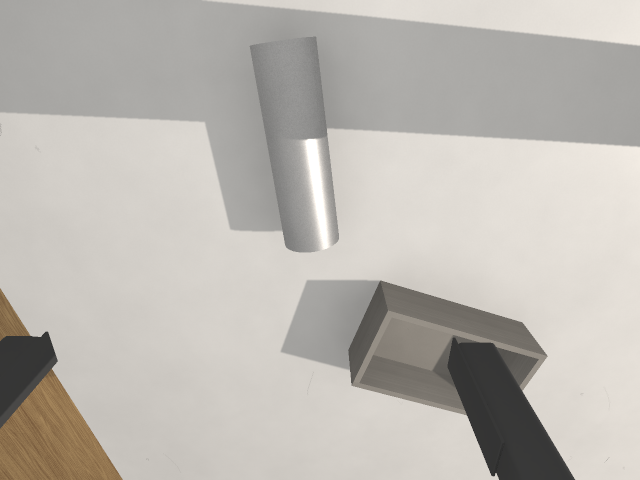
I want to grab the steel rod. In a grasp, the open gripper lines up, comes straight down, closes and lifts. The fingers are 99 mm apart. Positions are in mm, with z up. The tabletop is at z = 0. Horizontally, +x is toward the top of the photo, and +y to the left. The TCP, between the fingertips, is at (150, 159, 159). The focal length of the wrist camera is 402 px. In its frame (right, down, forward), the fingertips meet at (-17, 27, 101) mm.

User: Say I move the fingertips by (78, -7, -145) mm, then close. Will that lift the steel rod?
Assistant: No
